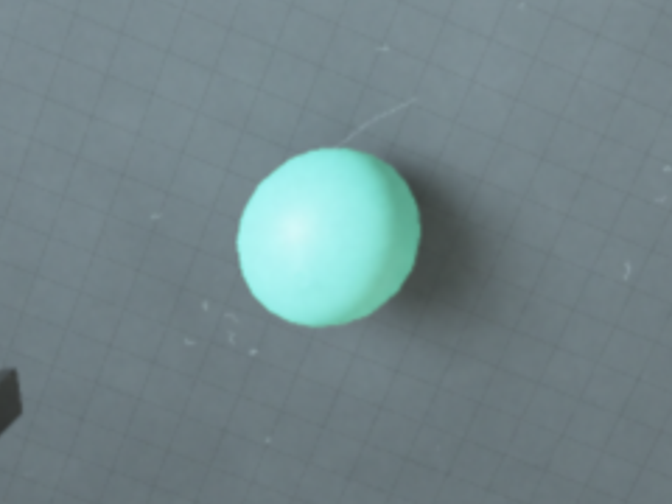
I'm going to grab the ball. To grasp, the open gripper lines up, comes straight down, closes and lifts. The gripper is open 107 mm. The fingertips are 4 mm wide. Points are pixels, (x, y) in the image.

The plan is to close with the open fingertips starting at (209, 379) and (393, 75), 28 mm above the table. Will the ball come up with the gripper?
Yes.
